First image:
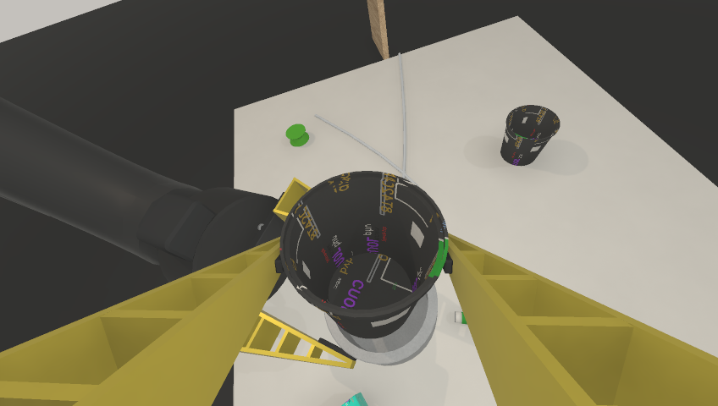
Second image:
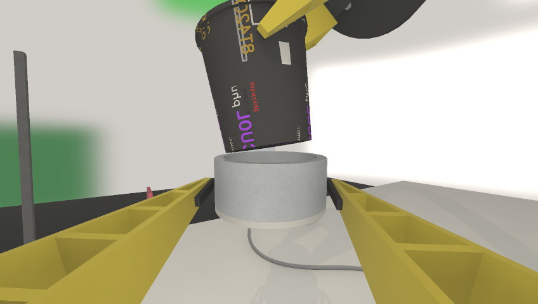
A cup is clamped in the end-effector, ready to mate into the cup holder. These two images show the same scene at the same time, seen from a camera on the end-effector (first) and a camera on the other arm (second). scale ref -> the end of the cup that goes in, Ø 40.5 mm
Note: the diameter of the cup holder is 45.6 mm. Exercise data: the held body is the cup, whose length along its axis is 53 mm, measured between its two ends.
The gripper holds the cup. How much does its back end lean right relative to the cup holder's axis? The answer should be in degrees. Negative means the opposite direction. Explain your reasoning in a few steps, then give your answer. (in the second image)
Leading end at [268, 146]
50 mm back along its center line: [253, 42]
If it were straight, that would be at [268, 36]
The difference has a component of 15.8 px left
At about 2.15 px/mm, that's 15.8 / 2.15 = 7.3 mm
Its back end leans asin(7.3 / 50) = 8° that way, so its leading end points right
Answer: -8
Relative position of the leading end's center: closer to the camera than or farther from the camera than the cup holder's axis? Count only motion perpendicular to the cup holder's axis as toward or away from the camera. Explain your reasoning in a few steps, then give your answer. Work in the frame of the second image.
The second image: leading end at [268, 146], cup holder at [270, 155]
The first image: leading end at [369, 291], cup holder at [378, 298]
Let g be the gap along the axis, d the offset away from the second image's camera, and s the offset to the right in the second image
s ≈ -0.9 mm
In the second image it looks 4.5 mm out along the axis: 0.99 g + 0.11 d = 4.5
In the first image it looks 4.6 mm out along the axis: 0.27 g - 0.78 d - 0.56 s = 4.6
Solving: g = 4.9 mm, d = -3.5 mm
Answer: Closer
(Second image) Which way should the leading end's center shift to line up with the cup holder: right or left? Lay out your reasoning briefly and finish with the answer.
Leading end at [268, 146], cup holder at [270, 155]
Gap along the axis ≈ 4.9 mm
Pushed straight in, it lands at [268, 156]
Its miss has a component of 1.8 px left
Scale that way ≈ 2.06 px/mm
Offset = 1.8 / 2.06 = 0.9 mm
Answer: Right
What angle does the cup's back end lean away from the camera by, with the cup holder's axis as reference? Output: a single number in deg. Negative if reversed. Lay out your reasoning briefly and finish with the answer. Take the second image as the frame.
If it were straight, the cup would be seen about 86° from end-on
It's seen about 92° from end-on
Its back end leans 92 - 86 = 6° farther from the camera, so its leading end points closer to the camera
Answer: 6
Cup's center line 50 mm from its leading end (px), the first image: [362, 235]
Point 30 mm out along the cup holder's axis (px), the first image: [365, 280]
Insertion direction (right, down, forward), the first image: [0.22, 0.51, 0.83]
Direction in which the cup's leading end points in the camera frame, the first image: [0.08, 0.61, 0.79]
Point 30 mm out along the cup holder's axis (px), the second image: [270, 94]
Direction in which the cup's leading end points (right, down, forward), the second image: [0.15, 0.99, -0.01]
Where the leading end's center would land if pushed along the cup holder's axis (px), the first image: [371, 293]
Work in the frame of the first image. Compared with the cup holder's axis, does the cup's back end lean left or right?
Right
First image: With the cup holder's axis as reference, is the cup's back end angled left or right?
Right
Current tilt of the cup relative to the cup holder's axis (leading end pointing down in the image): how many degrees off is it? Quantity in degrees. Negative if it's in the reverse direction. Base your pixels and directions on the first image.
6
